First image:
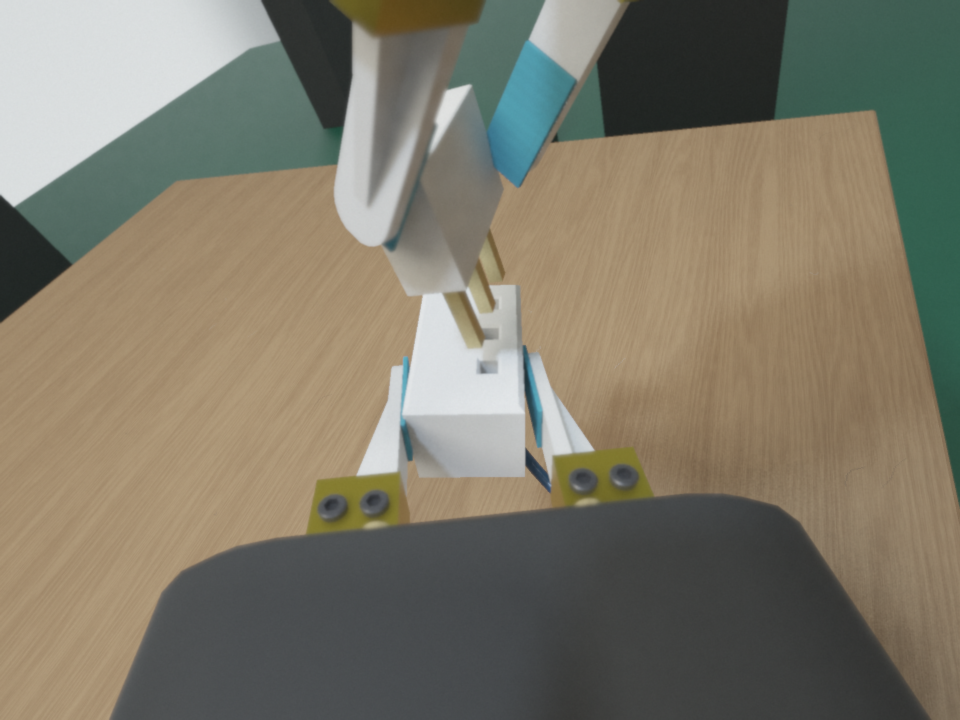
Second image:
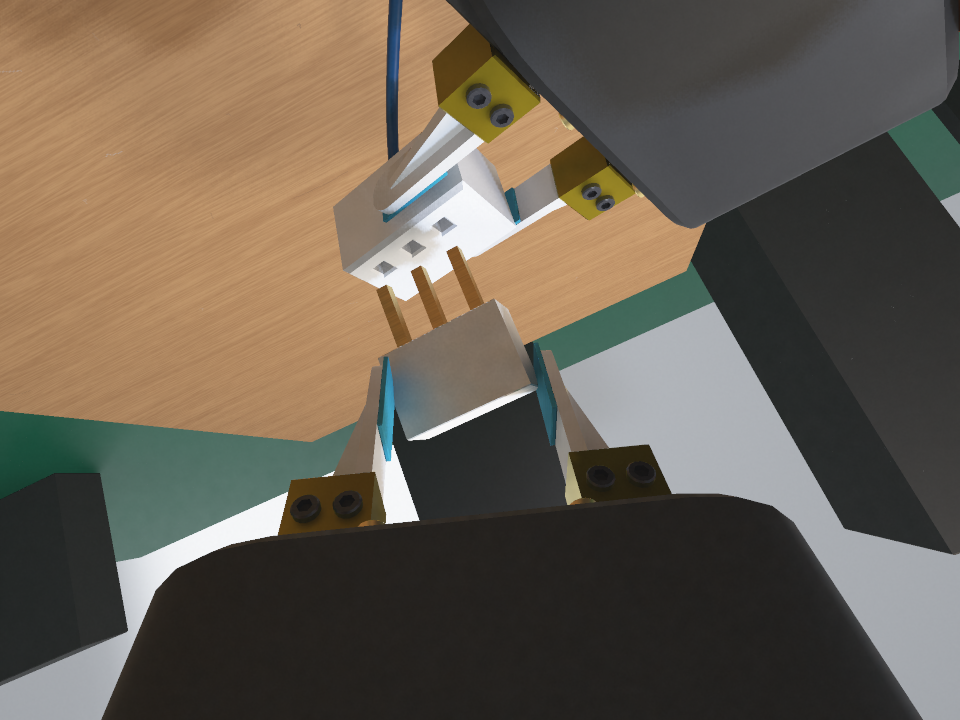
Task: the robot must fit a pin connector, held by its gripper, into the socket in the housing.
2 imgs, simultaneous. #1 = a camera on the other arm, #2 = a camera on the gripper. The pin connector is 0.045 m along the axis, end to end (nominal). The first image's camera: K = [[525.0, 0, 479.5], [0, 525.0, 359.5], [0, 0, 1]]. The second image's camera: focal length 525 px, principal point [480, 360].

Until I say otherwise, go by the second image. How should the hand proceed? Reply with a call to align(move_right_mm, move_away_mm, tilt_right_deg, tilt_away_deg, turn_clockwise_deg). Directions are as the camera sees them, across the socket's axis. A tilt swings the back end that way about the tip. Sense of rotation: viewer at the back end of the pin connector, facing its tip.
align(-0.2, 0.0, -8, -12, -12)
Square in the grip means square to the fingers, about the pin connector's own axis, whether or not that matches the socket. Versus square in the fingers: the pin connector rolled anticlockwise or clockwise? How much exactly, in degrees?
Anticlockwise, 21°
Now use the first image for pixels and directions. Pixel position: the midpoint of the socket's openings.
[489, 331]
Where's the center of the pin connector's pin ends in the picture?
[487, 308]
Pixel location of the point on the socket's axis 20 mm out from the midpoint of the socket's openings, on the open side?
[485, 267]
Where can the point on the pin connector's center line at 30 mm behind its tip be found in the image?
[445, 202]
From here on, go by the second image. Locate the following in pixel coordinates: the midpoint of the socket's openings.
[412, 248]
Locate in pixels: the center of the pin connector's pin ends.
[418, 269]
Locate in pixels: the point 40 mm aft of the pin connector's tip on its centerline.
[468, 395]
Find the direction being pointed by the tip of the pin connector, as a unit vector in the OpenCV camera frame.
[-0.37, -0.90, 0.23]
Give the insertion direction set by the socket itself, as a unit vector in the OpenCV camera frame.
[-0.24, -0.87, 0.44]
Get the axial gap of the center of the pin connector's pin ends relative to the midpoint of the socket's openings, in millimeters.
8.0 mm
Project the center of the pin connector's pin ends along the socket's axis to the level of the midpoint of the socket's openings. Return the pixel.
[413, 248]
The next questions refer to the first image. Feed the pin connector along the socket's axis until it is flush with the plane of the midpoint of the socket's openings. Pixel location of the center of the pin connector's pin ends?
[489, 332]
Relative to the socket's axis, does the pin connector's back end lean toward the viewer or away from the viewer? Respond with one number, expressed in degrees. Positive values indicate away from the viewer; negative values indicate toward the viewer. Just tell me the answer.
1
